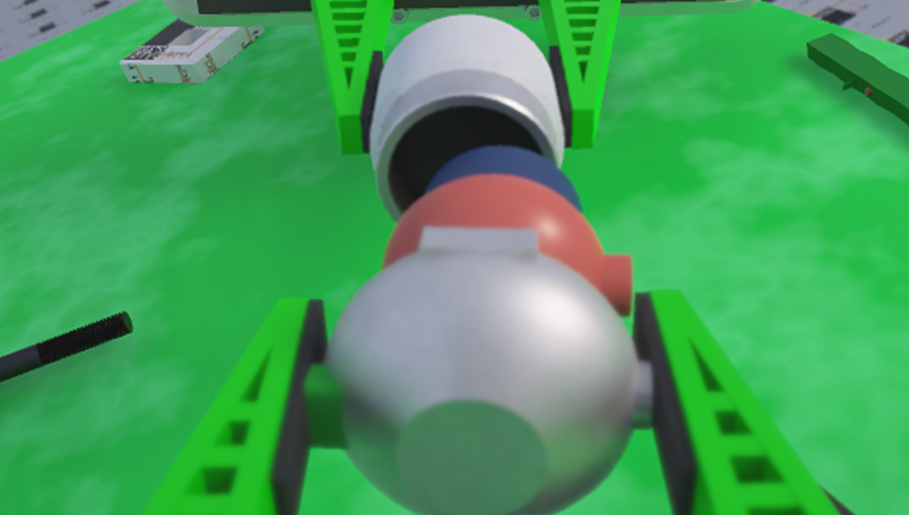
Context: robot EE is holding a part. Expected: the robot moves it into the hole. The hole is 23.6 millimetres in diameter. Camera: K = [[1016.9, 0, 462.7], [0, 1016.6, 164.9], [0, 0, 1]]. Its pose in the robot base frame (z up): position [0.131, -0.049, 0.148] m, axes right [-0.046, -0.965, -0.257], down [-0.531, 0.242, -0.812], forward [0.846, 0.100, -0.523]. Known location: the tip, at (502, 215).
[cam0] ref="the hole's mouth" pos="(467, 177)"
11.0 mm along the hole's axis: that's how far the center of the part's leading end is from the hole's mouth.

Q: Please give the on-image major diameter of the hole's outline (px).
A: 152 px

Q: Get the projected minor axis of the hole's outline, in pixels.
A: 132 px

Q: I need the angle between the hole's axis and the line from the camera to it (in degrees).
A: 29 deg

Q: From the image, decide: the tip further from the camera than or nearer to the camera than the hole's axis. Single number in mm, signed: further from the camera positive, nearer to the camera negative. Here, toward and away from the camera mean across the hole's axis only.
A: 0.4

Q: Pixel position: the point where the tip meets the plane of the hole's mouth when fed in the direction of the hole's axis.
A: (499, 178)

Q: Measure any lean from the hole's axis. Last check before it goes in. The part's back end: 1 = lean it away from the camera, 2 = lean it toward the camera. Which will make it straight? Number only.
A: 1

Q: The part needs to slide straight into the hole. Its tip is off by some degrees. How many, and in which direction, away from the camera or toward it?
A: 3 degrees, away from the camera.

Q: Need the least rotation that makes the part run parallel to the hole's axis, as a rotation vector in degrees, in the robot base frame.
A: [0, -4, 5]

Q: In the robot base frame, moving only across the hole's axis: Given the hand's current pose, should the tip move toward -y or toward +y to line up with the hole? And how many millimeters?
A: +y, 4.8 mm

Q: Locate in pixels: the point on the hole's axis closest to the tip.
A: (467, 214)

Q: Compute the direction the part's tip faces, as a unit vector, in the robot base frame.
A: [0.98, -0.11, -0.14]

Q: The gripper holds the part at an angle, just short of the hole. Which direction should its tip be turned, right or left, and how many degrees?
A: Left, 5 degrees

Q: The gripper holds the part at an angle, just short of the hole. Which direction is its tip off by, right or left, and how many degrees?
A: Right, 5 degrees
